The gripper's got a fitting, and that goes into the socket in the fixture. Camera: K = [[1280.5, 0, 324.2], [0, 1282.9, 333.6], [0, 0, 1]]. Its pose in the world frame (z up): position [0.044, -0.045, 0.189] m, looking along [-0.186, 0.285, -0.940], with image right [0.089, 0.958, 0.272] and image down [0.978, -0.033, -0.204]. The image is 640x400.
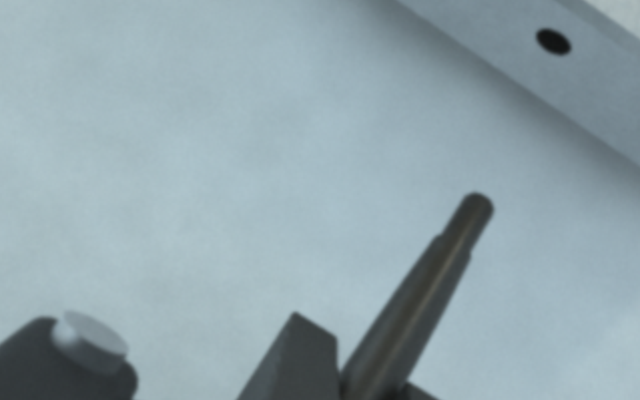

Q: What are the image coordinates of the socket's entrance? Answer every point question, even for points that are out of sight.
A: [553, 42]

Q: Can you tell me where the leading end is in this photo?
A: [479, 203]

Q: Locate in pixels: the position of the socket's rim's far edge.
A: [548, 51]

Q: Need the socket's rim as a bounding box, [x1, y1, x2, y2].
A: [535, 28, 571, 55]

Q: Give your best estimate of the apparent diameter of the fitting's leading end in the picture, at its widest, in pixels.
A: 31

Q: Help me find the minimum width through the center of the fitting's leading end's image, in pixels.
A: 20

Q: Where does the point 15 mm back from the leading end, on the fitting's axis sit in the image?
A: [423, 295]

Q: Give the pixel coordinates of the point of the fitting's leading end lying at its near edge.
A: [484, 195]

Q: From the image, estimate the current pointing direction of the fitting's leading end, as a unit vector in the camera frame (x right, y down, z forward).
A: [0.47, -0.72, 0.51]

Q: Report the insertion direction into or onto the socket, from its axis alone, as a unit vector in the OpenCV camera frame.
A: [0.48, -0.82, 0.32]

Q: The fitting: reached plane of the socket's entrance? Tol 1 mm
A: No

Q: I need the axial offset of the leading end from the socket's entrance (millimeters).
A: 24

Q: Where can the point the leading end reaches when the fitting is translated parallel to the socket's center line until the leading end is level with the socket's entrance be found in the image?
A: [565, 49]

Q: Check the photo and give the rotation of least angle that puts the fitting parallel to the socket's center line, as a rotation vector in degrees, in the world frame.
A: [7, 10, 4]

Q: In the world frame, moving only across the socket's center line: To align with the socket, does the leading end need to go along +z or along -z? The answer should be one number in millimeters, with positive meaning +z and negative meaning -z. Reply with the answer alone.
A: 0

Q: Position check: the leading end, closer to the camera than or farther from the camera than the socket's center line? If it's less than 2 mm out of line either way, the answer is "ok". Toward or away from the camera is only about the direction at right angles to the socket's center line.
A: ok

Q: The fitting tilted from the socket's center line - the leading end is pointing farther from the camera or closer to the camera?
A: Farther

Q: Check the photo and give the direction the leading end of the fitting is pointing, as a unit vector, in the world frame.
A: [-0.76, 0.62, -0.21]

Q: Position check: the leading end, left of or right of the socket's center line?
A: Right

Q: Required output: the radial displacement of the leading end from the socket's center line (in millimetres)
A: 2
